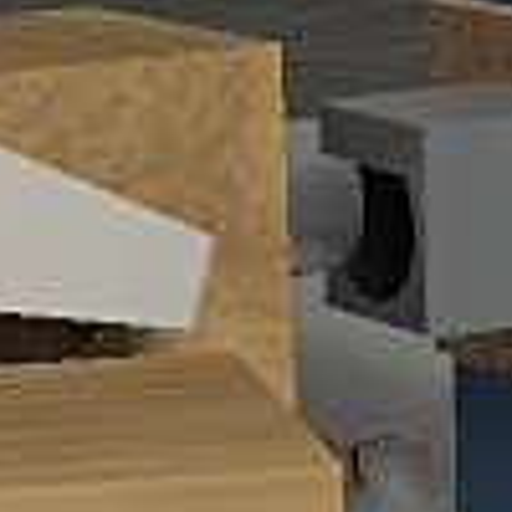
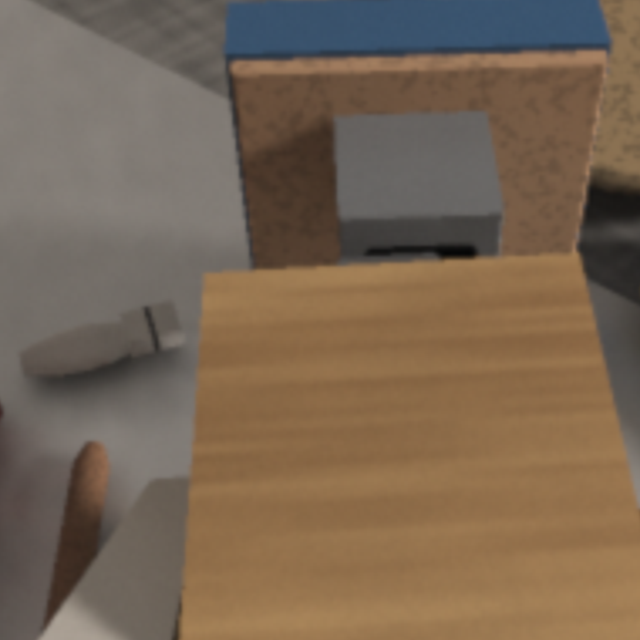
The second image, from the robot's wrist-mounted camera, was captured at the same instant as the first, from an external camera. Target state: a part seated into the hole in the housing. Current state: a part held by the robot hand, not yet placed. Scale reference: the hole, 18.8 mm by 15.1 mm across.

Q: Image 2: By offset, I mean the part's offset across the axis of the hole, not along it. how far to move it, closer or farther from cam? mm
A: farther, 2.6 mm
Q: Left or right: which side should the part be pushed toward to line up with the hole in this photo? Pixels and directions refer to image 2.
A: right
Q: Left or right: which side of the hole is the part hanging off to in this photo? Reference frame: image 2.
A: left
